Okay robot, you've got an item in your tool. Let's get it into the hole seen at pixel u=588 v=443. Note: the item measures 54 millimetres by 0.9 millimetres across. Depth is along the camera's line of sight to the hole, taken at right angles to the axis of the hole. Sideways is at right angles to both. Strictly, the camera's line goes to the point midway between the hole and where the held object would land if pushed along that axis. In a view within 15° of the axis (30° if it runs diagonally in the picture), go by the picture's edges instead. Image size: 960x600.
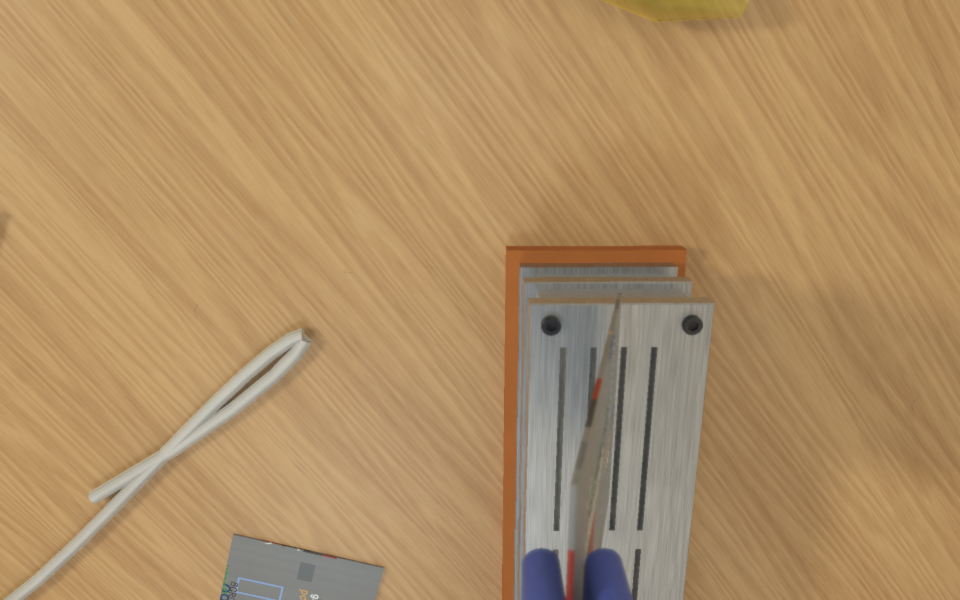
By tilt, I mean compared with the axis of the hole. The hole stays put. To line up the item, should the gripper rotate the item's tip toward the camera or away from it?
Rotate the tip 6.0° toward the camera.
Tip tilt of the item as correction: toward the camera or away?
As correction, the tip should be tilted 6.0° toward the camera.
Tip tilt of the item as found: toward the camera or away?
As found, the tip is tilted 6.0° away from the camera.
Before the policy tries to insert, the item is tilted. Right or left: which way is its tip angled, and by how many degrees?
Right, 13.7 degrees
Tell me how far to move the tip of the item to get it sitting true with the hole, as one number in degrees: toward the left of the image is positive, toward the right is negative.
13.7°
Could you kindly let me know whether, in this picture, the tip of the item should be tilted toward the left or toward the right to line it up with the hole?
The tip should be tilted toward the left.
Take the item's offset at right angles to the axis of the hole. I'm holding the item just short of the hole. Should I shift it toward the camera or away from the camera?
I should shift it away from the camera.
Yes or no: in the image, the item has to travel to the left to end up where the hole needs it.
Yes
